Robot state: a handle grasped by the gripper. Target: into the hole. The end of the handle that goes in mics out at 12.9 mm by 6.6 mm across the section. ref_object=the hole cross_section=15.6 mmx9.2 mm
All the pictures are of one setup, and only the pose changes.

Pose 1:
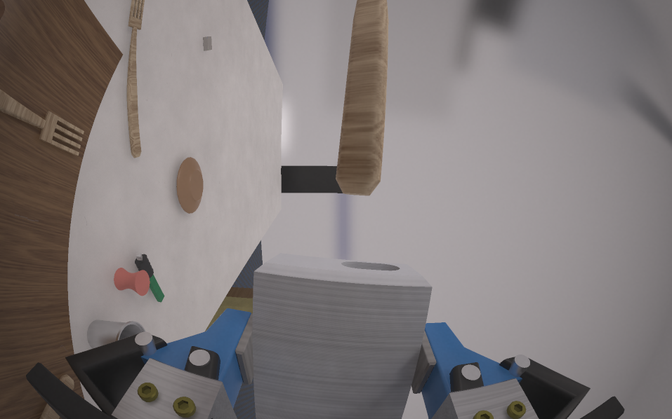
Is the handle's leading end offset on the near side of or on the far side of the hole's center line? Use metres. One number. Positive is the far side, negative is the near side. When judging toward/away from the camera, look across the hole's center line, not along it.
+0.0034

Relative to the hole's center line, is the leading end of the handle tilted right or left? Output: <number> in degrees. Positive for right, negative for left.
-1

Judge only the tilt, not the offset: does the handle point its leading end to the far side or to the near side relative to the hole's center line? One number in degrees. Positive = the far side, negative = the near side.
-1

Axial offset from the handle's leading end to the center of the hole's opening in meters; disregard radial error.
0.0187 m

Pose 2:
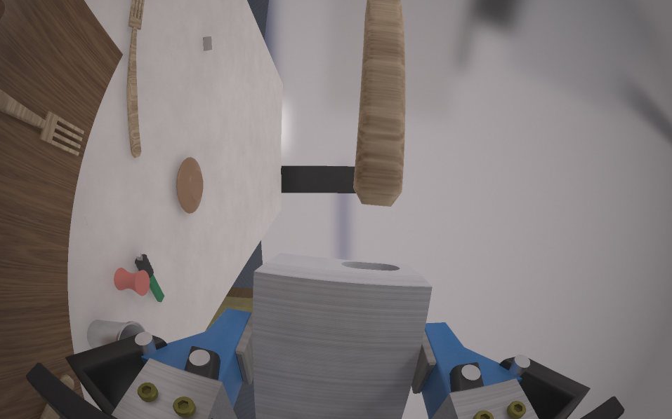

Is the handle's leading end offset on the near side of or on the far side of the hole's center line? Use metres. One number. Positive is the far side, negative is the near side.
0.0000

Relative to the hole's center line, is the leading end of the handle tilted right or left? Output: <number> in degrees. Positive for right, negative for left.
0

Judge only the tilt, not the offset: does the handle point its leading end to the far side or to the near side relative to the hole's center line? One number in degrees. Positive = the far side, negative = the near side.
0

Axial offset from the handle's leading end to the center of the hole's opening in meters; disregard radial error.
0.0160 m

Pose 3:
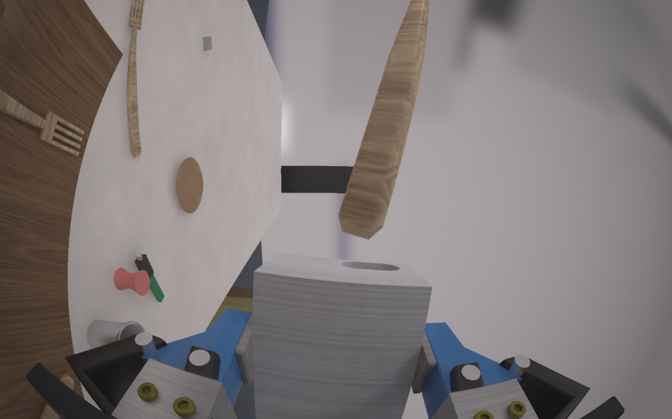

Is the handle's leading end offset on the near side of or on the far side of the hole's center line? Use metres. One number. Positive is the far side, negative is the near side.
+0.0011

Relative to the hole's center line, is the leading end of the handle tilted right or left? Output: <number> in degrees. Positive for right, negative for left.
-12

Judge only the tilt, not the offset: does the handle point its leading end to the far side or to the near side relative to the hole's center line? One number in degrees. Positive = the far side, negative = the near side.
-9

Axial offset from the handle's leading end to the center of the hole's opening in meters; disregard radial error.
0.0076 m

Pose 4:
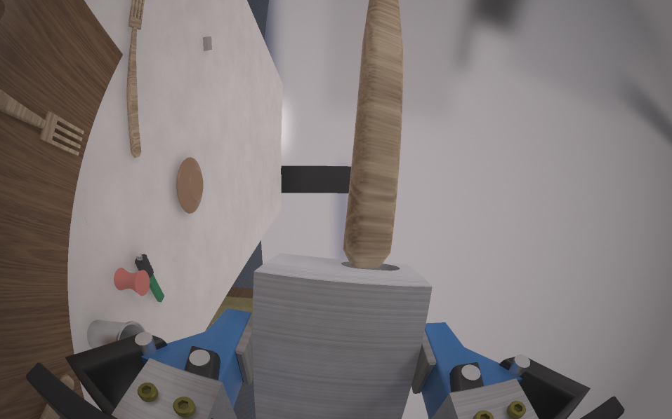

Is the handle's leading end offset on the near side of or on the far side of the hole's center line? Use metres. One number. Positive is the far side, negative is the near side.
-0.0020

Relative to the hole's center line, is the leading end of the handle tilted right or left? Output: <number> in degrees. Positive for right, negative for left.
-1

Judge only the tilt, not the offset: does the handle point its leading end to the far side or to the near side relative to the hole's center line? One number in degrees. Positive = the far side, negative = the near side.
+1

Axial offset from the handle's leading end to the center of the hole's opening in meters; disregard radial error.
0.0002 m

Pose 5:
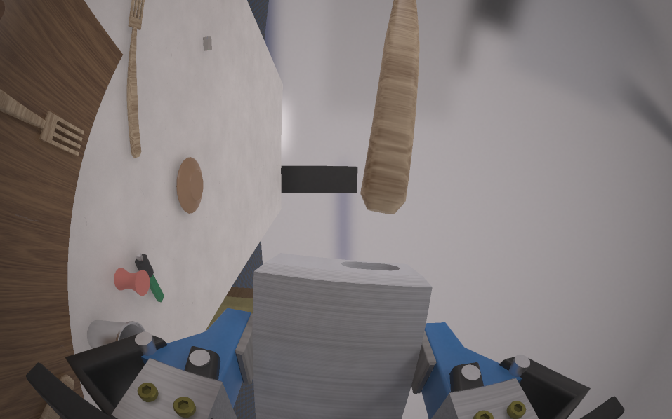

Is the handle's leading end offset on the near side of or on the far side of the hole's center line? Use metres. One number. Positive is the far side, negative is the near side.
+0.0039

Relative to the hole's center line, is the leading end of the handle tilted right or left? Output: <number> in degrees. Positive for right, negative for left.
-5

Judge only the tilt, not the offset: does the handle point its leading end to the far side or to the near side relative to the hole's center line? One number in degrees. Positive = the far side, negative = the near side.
-7

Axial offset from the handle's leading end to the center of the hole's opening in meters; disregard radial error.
0.0145 m

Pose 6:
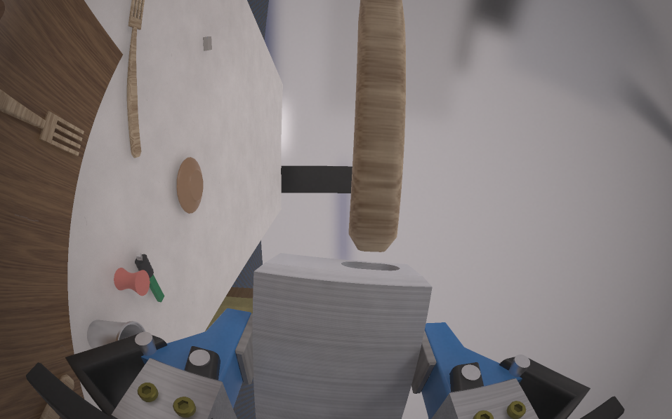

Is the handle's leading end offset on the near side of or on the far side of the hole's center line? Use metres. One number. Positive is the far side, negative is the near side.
+0.0017

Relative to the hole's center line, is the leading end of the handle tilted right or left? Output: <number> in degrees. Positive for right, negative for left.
0

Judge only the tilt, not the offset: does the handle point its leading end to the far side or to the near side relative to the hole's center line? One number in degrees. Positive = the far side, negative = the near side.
+12

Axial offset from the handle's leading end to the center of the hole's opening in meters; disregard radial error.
0.0042 m

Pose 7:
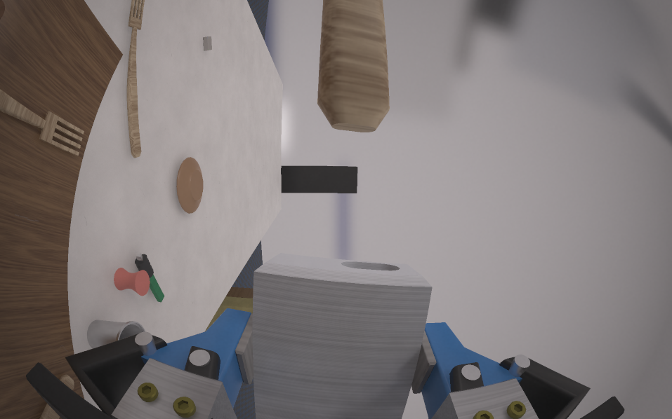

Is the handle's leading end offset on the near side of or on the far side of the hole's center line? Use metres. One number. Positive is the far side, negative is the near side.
-0.0256

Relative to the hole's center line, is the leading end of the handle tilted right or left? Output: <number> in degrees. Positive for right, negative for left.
+3

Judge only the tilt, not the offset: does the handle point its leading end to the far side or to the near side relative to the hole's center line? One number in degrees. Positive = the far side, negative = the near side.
+2

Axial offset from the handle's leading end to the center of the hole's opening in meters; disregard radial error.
0.0276 m

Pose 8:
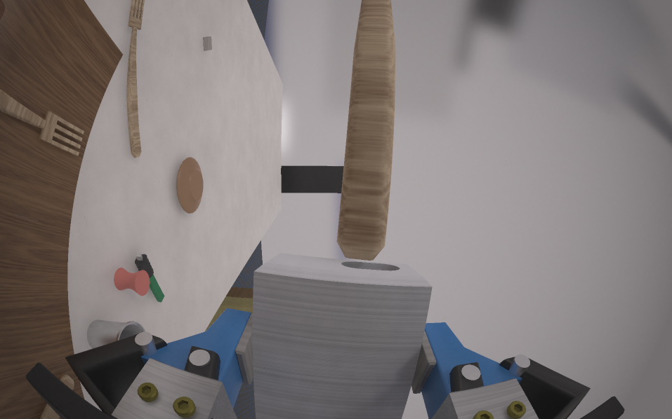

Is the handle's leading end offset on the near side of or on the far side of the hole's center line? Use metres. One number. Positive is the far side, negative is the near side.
+0.0012

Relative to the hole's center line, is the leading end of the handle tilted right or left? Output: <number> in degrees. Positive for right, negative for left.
0

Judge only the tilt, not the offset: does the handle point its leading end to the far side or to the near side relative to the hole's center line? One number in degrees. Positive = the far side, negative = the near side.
+1

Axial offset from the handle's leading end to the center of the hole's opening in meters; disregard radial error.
0.0016 m
